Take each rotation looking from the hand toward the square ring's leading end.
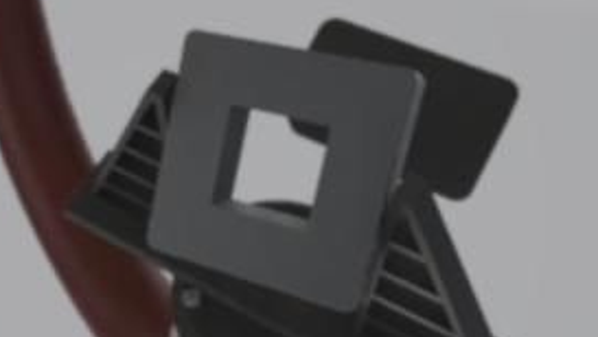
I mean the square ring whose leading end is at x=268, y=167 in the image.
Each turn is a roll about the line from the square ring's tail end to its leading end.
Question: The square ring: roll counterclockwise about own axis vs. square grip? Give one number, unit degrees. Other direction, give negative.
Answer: -10

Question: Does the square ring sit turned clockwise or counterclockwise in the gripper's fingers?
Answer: clockwise
